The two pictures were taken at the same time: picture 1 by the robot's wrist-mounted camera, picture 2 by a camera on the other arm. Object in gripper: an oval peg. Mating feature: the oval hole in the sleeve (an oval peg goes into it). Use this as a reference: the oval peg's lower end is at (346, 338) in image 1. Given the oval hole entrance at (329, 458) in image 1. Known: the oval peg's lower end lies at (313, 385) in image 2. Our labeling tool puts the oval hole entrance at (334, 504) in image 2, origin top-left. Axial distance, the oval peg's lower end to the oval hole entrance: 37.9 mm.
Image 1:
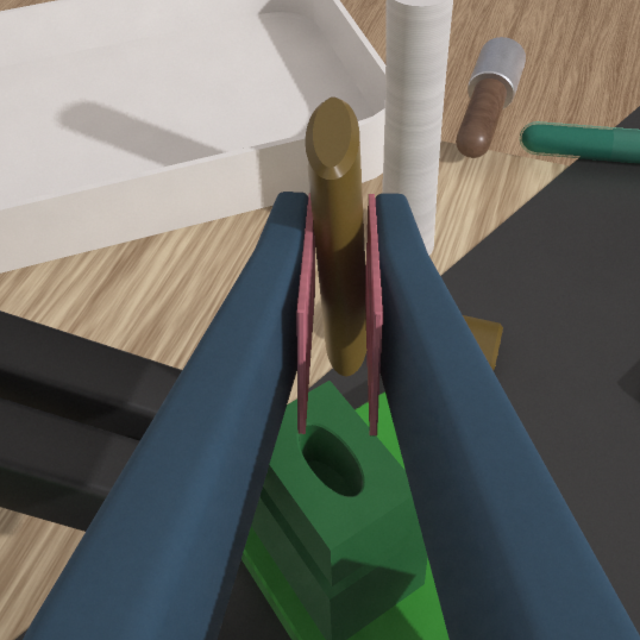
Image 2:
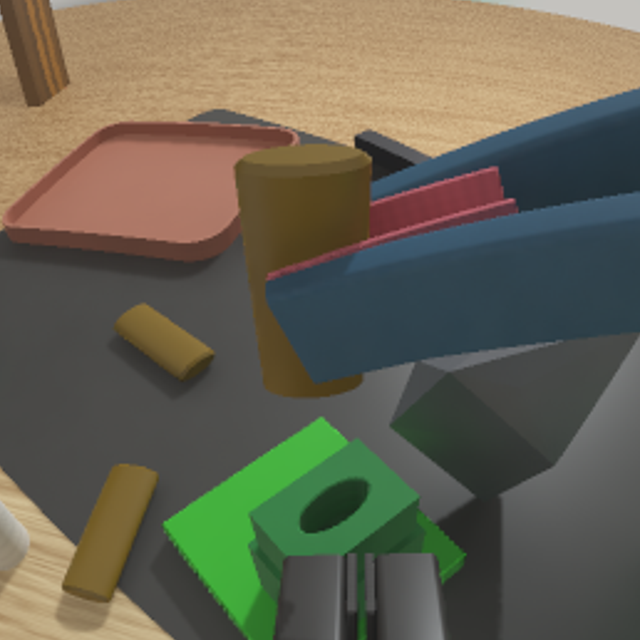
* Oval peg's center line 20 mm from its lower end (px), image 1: (341, 265)
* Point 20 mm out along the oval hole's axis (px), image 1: (327, 404)
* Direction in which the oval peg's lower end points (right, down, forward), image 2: [-0.02, 0.53, 0.85]
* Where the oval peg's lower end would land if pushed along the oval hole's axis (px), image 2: (323, 491)
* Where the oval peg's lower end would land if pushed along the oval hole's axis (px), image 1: (348, 448)
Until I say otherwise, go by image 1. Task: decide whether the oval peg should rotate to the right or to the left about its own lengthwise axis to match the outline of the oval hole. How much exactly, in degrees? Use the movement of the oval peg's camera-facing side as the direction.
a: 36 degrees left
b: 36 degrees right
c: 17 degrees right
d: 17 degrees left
b
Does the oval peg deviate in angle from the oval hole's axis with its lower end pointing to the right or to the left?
Right
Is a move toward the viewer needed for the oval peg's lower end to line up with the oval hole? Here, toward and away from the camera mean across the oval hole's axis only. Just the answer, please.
Yes
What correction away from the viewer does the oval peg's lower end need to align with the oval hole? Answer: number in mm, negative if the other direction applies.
-2.3
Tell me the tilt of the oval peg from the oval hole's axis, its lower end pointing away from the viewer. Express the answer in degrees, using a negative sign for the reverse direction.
1
